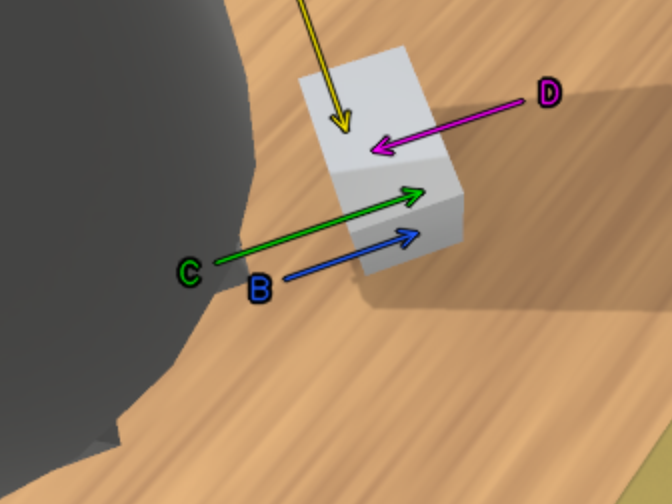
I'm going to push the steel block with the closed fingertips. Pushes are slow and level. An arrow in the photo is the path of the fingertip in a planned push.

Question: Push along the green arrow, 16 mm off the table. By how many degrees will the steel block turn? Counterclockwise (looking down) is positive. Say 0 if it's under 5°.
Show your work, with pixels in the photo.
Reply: The push goes from [216, 262] to [421, 192].
In the photo, it goes mostly right.
The center of mass is at [384, 164].
The push's line passes below the center of mass.
Pushing right, below the center of mass, turns it counterclockwise.
Answer: 27
